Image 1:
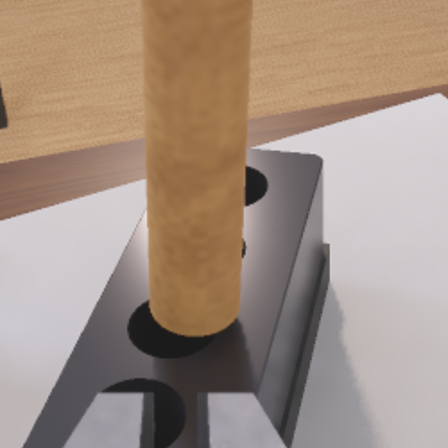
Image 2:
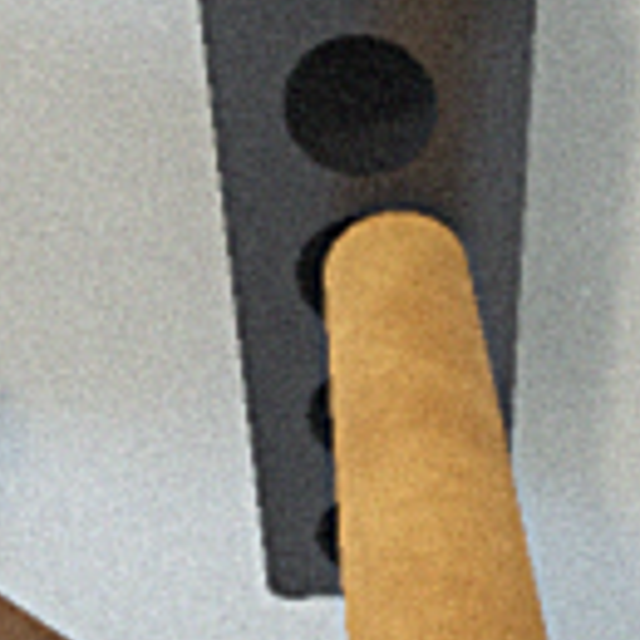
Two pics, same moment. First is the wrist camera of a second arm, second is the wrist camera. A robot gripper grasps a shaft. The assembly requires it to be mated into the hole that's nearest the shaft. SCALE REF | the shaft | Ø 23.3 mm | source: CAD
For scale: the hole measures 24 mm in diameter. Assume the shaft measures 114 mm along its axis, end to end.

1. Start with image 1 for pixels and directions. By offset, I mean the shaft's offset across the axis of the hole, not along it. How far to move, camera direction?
1.7 mm toward the camera.

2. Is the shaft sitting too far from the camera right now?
Yes

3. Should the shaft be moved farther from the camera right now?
No

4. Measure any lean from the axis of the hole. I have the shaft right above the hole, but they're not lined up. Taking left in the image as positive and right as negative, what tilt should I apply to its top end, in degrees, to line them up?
4°

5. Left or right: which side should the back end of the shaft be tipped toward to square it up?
Left

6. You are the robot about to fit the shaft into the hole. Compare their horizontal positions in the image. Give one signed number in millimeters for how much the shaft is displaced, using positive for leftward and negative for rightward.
-6.0 mm

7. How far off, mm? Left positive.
-6.0 mm
